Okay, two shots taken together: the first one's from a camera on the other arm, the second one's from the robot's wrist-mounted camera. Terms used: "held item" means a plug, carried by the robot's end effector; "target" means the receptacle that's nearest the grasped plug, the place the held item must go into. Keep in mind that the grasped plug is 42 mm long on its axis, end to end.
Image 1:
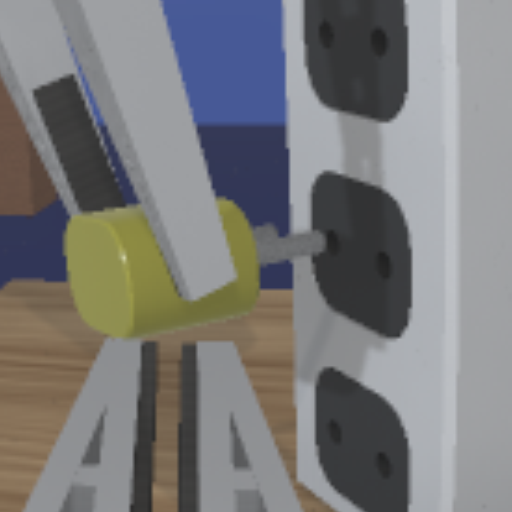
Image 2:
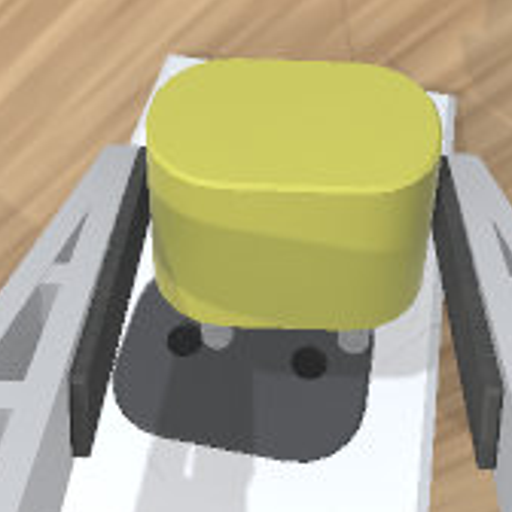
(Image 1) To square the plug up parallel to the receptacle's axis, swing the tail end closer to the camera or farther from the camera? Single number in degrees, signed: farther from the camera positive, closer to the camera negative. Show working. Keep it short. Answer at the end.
If it were straight, the plug would be seen about 62° from end-on
It's seen about 63° from end-on
Its tail end leans 63 - 62 = 1° farther from the camera, so its tip points closer to the camera
=> -1
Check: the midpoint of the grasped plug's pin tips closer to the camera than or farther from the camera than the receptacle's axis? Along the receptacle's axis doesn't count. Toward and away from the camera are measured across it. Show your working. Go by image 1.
Image 1: tip at (297, 237), receptacle at (357, 253)
Image 2: tip at (285, 339), receptacle at (246, 351)
Let g be the gap along the axis, d the offset away from image 1's camera, and s the offset downward in image 1
s ≈ -5.4 mm
In image 1 it looks 10.9 mm out along the axis: 0.86 g + 0.5 d + 0.01 s = 10.9
In image 2 it looks 5.4 mm across the axis (right is positive): 0.99 d - 0.11 s = 5.4
Solving: g = 9.9 mm, d = 4.9 mm
=> farther
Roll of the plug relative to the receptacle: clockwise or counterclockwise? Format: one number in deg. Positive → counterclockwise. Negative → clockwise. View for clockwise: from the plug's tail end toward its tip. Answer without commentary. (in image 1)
+9
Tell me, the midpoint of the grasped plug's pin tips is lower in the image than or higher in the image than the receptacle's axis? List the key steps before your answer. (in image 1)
Tip at (297, 237), receptacle at (357, 253)
Gap along the axis ≈ 9.8 mm
Pushed straight in, it lands at (340, 229)
Its miss has a component of 27.0 px up in the image
Scale that way ≈ 5.04 px/mm
Offset = 27.0 / 5.04 = 5.4 mm
=> higher
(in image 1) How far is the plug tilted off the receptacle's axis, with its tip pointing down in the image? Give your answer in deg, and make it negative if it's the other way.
-1
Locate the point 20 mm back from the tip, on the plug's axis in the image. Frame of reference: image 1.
(204, 256)
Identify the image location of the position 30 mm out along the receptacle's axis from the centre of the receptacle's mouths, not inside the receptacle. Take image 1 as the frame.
(218, 280)
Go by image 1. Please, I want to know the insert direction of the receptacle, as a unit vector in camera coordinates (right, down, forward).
[0.91, -0.09, 0.39]
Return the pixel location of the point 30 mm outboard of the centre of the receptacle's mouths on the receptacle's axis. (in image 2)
(247, 215)
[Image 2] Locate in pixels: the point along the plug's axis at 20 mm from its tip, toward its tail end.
(289, 242)
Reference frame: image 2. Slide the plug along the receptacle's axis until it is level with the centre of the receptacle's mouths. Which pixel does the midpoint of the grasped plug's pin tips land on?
(283, 380)
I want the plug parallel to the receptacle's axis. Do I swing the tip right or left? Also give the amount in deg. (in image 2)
0°
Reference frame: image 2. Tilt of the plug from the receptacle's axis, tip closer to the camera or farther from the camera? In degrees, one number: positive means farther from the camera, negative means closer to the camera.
-1
